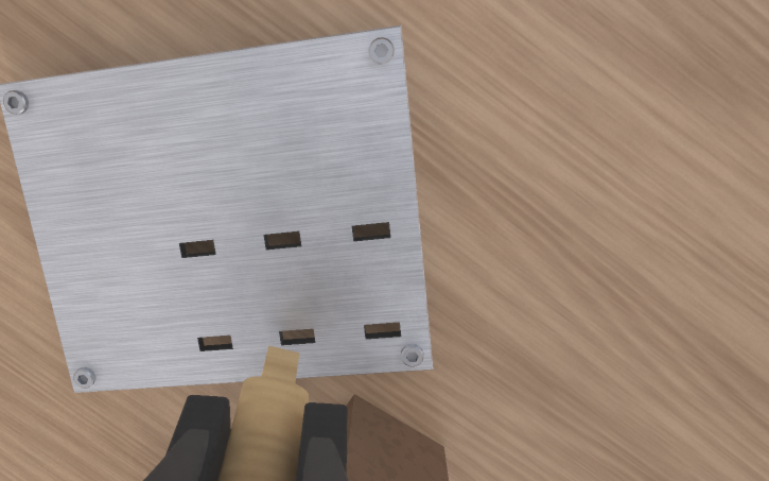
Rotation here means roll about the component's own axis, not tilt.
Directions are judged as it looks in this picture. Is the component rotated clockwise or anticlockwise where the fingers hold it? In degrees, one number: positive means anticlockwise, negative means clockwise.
-12
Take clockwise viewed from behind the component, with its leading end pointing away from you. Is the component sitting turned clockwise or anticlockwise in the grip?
clockwise
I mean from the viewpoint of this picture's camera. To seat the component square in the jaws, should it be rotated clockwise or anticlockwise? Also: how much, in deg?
anticlockwise, 12 degrees
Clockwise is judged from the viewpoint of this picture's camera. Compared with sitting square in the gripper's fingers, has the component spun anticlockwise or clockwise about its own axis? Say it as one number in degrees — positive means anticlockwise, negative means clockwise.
-12
